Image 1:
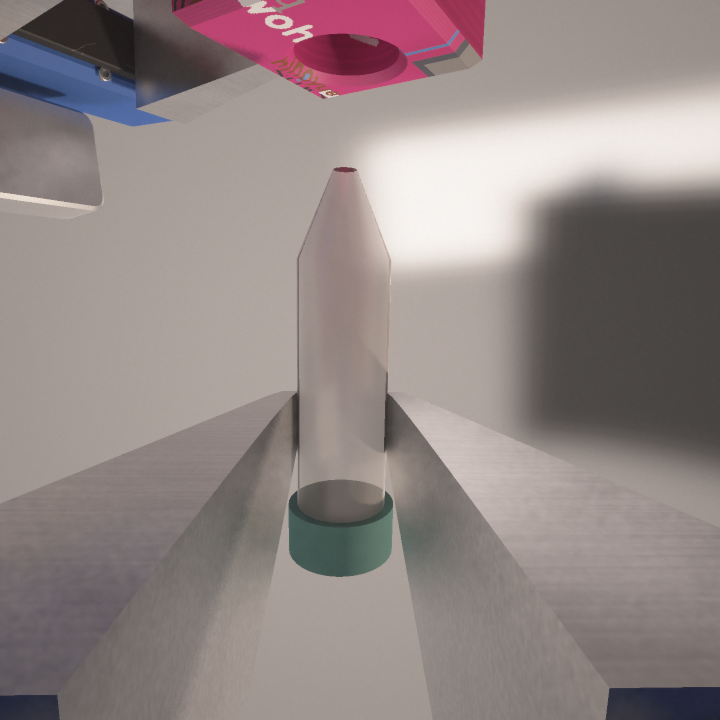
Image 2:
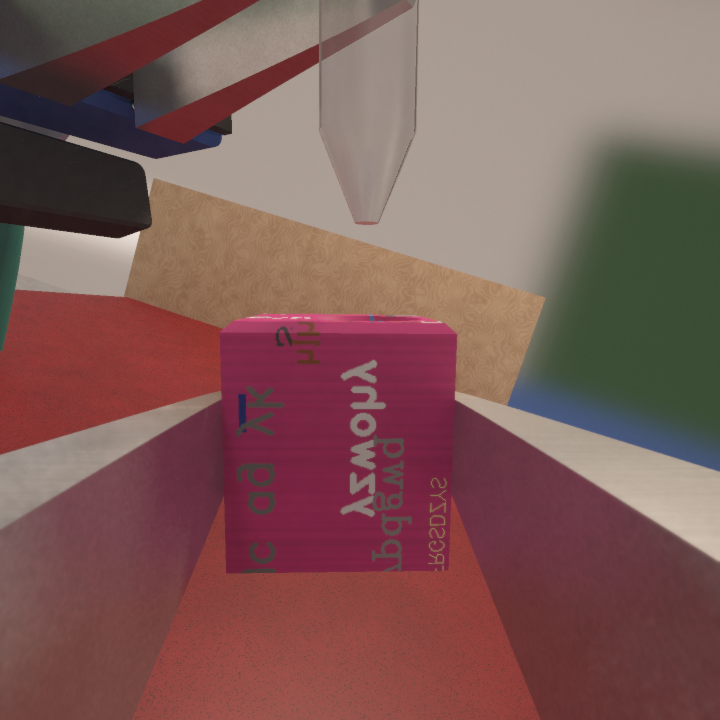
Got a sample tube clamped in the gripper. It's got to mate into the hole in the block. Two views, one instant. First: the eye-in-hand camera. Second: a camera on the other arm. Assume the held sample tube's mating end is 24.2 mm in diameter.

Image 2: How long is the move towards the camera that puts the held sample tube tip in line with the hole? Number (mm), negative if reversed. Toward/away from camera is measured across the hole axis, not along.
0
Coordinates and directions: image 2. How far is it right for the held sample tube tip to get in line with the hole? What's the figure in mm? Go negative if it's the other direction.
0
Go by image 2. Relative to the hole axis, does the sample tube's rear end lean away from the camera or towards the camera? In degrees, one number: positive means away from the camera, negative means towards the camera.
0
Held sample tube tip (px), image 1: (345, 169)
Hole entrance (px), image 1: (346, 63)
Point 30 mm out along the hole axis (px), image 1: (344, 194)
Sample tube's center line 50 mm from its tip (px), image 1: (342, 367)
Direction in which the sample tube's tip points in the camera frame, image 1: [0.02, -0.98, -0.17]
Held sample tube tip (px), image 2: (366, 223)
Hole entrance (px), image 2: (365, 318)
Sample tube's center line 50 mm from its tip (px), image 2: (369, 10)
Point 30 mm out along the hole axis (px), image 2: (366, 199)
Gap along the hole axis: 24 mm
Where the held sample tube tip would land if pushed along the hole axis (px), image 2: (365, 318)
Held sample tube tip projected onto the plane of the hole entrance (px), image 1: (346, 63)
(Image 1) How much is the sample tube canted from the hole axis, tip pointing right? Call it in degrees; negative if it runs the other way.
0
